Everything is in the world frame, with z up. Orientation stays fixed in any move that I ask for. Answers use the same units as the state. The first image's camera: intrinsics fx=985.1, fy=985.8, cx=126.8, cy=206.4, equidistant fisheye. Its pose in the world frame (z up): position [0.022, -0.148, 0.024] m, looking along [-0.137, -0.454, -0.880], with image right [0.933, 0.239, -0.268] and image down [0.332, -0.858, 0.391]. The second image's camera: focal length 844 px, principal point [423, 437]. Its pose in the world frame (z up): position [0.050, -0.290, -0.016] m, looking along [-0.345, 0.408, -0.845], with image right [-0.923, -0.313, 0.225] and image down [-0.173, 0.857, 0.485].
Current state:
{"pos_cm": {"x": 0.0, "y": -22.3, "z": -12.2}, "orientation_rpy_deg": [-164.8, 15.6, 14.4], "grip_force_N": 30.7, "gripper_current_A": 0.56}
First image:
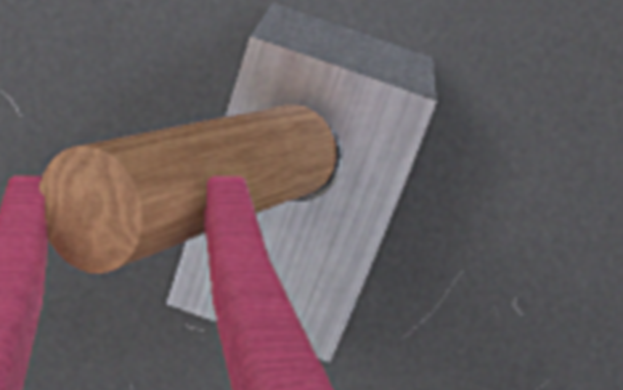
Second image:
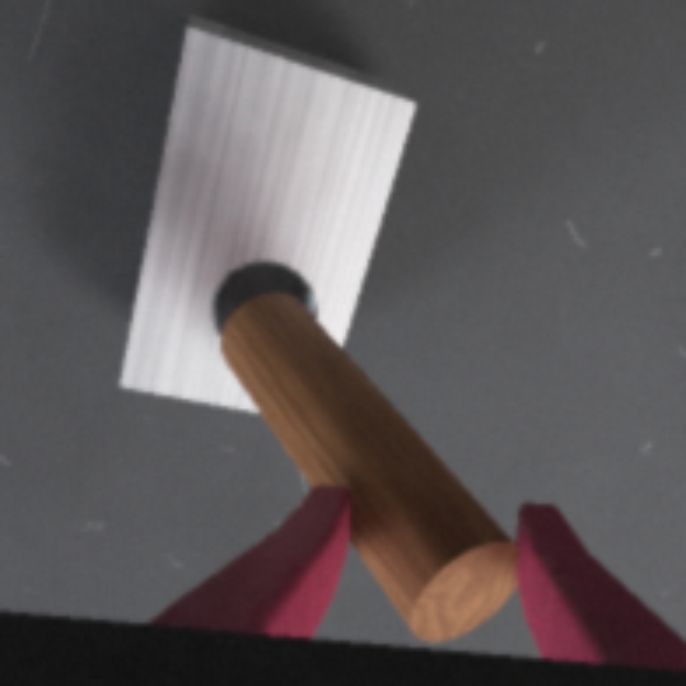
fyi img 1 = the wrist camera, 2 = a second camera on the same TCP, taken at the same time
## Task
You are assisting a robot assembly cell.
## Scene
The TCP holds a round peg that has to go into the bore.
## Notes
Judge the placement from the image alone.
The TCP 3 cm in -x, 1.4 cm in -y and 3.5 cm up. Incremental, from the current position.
{"x": -3.0, "y": -1.4, "z": 3.5}
